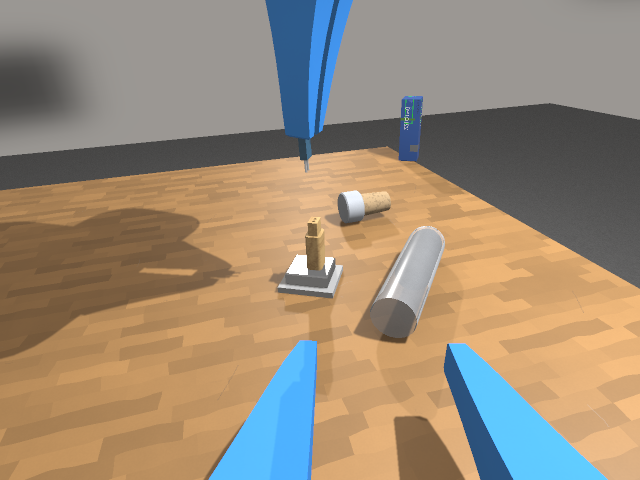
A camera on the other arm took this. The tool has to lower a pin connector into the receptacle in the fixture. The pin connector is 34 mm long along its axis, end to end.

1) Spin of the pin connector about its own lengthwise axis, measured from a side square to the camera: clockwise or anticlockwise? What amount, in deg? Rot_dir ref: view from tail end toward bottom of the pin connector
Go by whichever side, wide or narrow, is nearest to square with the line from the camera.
Hard to tell from this view: somewhere between 64 deg clockwise and 7 deg clockwise. I'd look again from closer, or from another side.

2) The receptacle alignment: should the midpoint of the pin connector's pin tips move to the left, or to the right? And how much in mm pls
Right, 3 mm

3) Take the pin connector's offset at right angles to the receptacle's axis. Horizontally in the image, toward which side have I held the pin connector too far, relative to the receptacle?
The left.

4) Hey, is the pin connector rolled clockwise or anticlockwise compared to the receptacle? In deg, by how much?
Can't tell exactly from this view: somewhere between 45 deg clockwise and 12 deg anticlockwise. A closer look or another angle would help.
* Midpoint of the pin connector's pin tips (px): (307, 171)
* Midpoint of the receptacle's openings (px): (314, 220)
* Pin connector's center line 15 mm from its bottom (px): (304, 146)
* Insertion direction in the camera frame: [0.04, 0.89, 0.46]
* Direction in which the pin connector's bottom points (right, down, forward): [0.07, 0.88, 0.48]
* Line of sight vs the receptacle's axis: 66 deg
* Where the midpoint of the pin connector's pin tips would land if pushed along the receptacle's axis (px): (309, 219)
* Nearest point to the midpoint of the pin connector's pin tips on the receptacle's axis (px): (311, 171)
